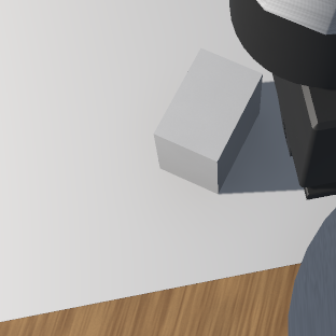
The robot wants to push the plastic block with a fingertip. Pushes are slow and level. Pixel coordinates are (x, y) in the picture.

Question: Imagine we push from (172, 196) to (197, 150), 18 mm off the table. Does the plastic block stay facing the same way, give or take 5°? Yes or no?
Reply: Yes
